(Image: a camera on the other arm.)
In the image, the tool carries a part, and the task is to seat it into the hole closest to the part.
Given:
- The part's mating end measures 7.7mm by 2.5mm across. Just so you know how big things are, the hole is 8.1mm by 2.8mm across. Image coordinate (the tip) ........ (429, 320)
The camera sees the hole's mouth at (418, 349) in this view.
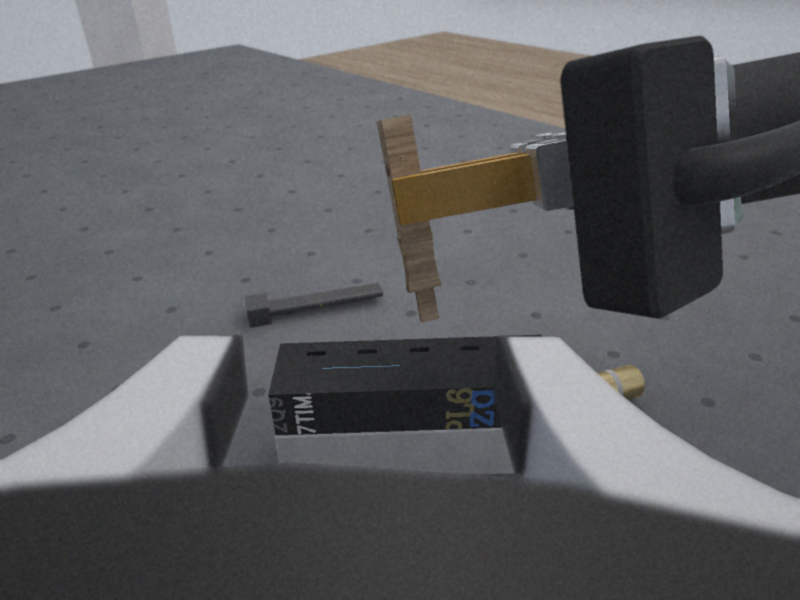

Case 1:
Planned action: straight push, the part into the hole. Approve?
No. Swing the part's back end 10° right and 18° to the near side, pivoting on its tip. Turn it 14° clockwise, as seen from its back end. Shift the part 4.7 mm left and 1.5 mm to the far side. Then guide it straight in.
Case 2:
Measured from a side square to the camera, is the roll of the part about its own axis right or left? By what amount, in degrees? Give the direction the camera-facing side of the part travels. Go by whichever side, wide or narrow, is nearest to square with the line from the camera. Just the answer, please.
right, 13°
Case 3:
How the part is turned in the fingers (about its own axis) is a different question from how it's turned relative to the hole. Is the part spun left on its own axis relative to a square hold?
no
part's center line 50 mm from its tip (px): (408, 201)
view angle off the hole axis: 53°
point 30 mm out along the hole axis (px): (418, 290)
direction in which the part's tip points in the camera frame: [0.18, 0.95, 0.24]
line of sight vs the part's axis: 74°
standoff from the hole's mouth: 16.4 mm
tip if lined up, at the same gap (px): (418, 318)
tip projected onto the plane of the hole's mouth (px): (429, 351)
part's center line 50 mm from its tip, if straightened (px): (430, 210)
